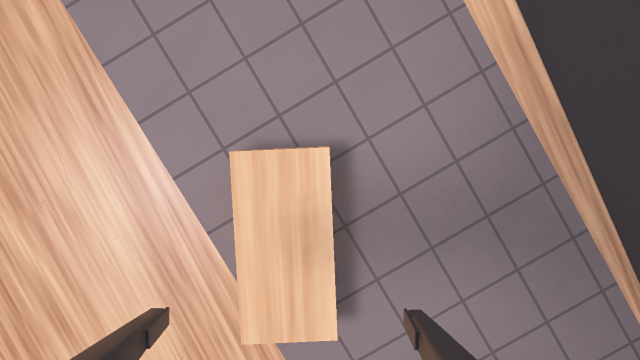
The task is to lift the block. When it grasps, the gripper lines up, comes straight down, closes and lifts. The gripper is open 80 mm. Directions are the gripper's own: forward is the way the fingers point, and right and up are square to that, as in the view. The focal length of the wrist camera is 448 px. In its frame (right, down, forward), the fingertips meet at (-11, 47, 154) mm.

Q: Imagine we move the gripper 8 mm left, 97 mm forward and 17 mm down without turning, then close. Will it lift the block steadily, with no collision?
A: No

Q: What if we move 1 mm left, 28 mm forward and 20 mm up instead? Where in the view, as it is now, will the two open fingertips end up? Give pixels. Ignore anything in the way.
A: (189, 238) and (389, 240)
